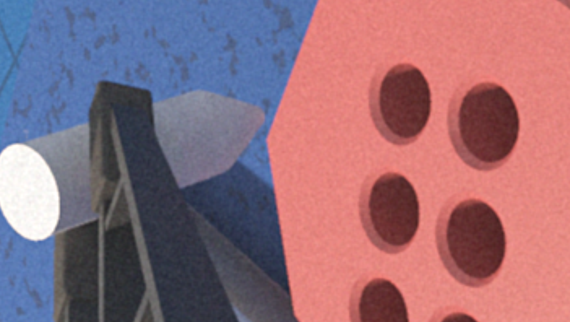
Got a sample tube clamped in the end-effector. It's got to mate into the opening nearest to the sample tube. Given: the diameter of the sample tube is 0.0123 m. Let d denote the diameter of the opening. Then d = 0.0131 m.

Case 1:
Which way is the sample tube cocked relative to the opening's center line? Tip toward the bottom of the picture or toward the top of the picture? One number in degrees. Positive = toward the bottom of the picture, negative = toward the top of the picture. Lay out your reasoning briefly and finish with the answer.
Tip at (256, 115)
30 mm back along its center line: (110, 164)
If it were straight, that would be at (79, 124)
The difference has a component of 41.4 px toward the bottom of the picture
At about 7.41 px/mm, that's 41.4 / 7.41 = 5.6 mm
Its back end leans asin(5.6 / 30) = 11° that way, so its tip points toward the top of the picture
Final answer: -11
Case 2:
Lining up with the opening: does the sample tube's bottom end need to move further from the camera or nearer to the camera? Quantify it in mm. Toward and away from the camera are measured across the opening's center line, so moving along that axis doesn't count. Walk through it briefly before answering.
Tip at (256, 115), opening at (482, 122)
Gap along the axis ≈ 43.2 mm
Pushed straight in, it lands at (471, 105)
Its miss has a component of 9.2 px further from the camera
Scale that way ≈ 4.61 px/mm
Offset = 9.2 / 4.61 = 2.0 mm
Final answer: Nearer, 2.0 mm
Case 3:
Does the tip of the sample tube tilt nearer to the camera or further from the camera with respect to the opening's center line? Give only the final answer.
Further
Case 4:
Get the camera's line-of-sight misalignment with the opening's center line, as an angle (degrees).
44 degrees
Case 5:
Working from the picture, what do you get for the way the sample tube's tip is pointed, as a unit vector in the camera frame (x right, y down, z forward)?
[0.75, -0.20, 0.64]
